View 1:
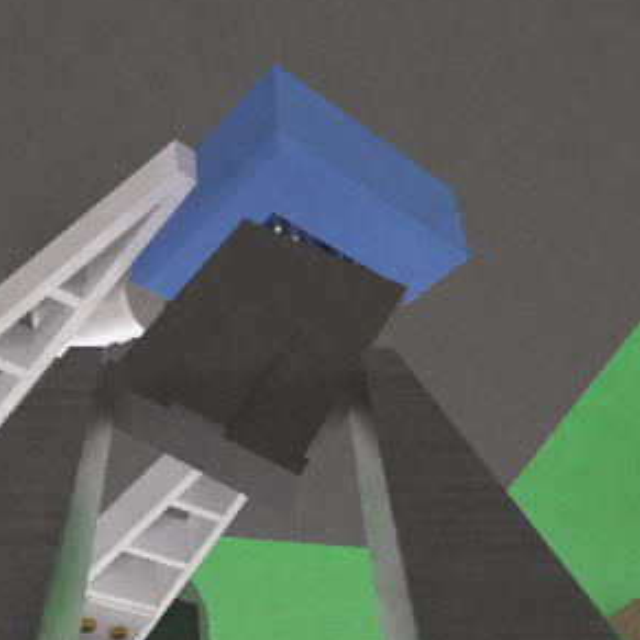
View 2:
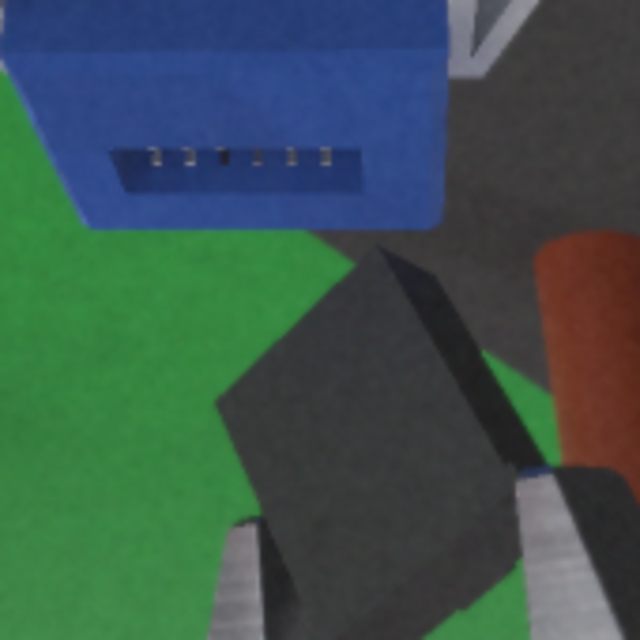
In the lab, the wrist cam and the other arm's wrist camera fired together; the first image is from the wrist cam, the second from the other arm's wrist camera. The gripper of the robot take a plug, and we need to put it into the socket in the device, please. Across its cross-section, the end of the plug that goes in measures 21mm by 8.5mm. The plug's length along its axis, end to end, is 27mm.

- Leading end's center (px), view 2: [323, 336]
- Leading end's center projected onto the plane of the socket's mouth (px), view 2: [326, 211]
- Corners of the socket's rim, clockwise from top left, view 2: [107, 149], [361, 148], [364, 193], [125, 193]
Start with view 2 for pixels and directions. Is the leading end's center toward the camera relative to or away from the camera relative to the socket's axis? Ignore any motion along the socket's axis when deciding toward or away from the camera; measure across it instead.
Away
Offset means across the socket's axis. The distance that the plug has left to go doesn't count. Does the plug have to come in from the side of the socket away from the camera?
Yes
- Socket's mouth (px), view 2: [238, 172]
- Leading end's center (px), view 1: [321, 274]
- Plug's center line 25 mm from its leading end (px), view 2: [438, 560]
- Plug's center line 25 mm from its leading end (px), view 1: [207, 431]
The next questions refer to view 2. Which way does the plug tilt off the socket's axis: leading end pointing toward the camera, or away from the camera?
Away
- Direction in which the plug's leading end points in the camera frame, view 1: [0.48, -0.64, 0.60]
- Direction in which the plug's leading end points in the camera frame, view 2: [-0.39, -0.64, 0.65]
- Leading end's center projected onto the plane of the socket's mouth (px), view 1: [314, 207]
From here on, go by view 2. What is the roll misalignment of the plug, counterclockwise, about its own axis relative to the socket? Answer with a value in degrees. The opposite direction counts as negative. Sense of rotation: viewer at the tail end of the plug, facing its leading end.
36
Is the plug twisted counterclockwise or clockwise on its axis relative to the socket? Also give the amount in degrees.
Counterclockwise, 36 deg
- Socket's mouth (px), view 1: [313, 267]
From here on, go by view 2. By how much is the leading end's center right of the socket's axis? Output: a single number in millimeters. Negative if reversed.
7.9
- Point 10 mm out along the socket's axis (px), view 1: [318, 322]
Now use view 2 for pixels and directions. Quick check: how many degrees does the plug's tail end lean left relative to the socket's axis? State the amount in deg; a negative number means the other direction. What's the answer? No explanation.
-21
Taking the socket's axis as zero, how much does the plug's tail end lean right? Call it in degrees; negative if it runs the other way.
21
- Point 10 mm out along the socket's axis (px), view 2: [233, 279]
